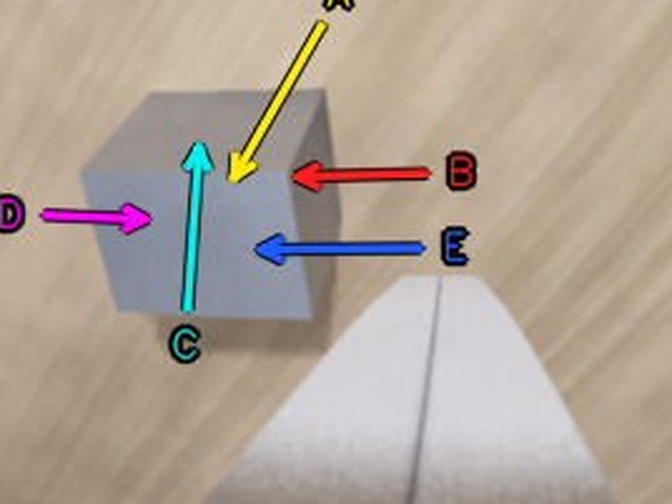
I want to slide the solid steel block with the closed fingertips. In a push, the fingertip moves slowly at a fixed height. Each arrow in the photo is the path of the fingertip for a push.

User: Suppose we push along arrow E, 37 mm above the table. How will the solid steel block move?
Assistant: It slides, and turns clockwise by about 10° (seen from above).
